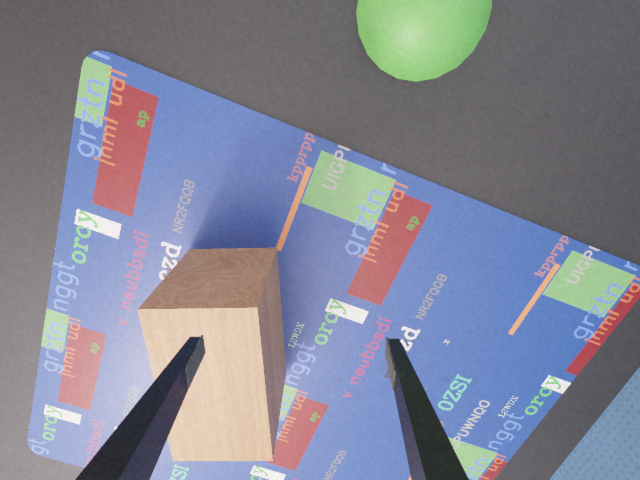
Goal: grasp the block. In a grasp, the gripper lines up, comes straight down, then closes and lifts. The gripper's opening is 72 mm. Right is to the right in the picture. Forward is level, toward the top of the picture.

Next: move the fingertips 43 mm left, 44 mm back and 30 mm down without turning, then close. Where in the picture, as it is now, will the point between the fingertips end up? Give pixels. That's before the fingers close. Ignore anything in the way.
[218, 378]

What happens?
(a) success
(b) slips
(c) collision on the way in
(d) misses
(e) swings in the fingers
a

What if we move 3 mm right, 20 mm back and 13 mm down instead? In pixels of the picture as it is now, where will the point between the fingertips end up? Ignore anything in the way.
[305, 364]

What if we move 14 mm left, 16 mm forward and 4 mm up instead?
[254, 316]

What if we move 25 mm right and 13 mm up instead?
[360, 367]

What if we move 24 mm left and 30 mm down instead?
[249, 304]

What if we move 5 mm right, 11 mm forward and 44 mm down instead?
[311, 271]

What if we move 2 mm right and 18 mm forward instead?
[299, 306]

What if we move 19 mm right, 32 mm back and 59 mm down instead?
[337, 328]

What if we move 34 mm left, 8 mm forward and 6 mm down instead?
[212, 317]
